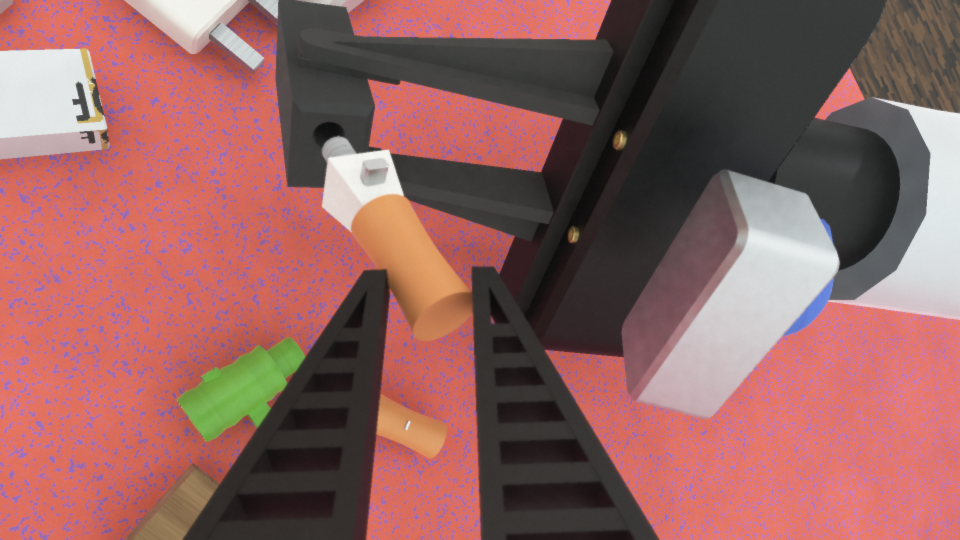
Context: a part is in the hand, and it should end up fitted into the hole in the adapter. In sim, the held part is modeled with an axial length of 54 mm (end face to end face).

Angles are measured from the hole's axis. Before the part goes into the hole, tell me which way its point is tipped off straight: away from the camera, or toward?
Toward

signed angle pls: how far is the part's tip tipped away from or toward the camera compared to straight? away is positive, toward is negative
-7°

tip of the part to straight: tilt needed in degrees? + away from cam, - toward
+7°

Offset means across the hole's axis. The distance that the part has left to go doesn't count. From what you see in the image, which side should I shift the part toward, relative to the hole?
The left

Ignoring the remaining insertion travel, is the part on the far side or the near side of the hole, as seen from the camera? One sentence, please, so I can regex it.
It is on the near side.

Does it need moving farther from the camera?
Yes.

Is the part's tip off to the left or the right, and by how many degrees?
The left, 15°

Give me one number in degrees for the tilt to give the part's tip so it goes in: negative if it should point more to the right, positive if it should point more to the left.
-15°

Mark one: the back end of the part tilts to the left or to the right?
right
